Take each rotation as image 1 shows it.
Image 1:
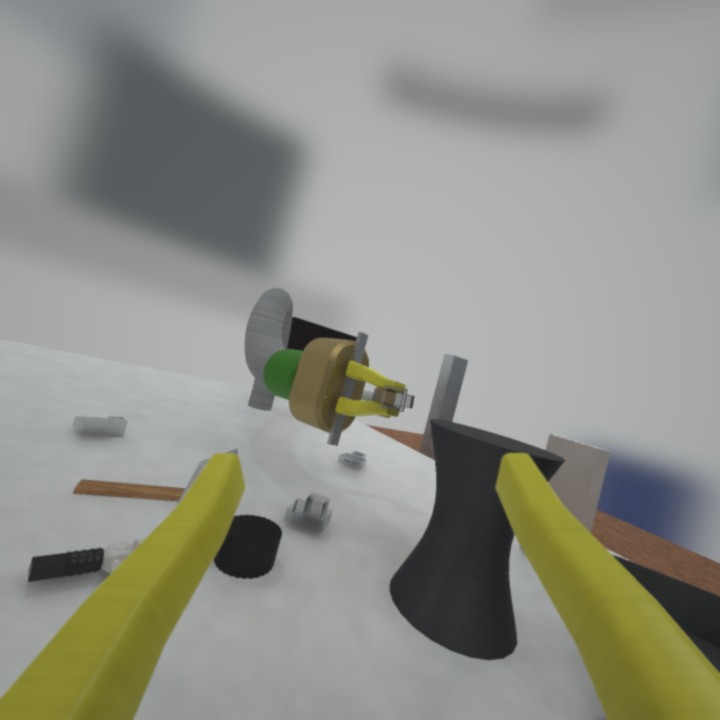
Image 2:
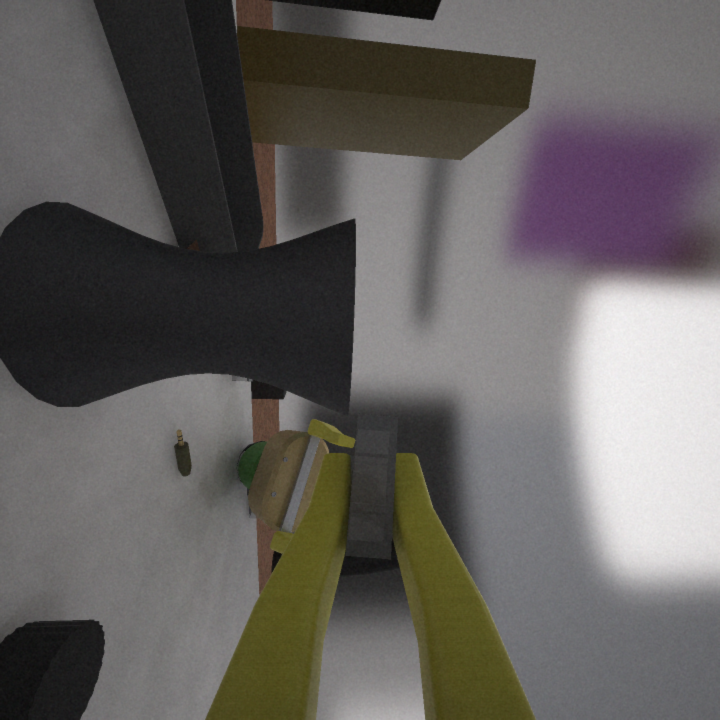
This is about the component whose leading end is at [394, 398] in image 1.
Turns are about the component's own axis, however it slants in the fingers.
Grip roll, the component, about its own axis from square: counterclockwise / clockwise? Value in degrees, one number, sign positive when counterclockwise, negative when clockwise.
4.4
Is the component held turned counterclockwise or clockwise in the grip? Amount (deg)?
4.4 degrees counterclockwise
